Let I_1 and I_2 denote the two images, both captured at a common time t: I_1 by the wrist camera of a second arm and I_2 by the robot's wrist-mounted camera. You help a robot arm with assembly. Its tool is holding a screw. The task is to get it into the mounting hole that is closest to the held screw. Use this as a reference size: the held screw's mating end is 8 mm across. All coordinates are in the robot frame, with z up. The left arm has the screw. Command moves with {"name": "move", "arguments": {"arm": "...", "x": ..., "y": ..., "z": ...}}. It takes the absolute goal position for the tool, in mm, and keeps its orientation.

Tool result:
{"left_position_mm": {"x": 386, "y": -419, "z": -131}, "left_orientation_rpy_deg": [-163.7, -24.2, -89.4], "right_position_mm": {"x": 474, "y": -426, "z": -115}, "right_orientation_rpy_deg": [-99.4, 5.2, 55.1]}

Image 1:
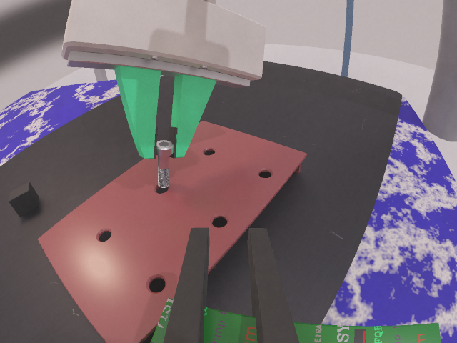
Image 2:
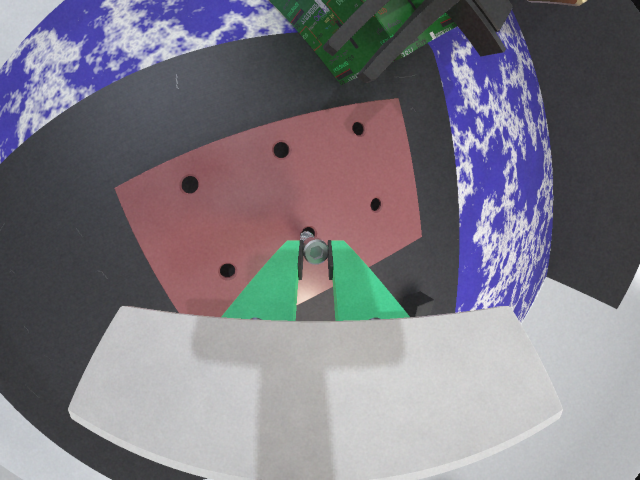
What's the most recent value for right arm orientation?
[-99.4, 5.2, 55.1]
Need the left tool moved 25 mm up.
{"name": "move", "arguments": {"arm": "left", "x": 386, "y": -419, "z": -106}}
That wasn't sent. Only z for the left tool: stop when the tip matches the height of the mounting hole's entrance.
{"name": "move", "arguments": {"arm": "left", "x": 386, "y": -419, "z": -132}}
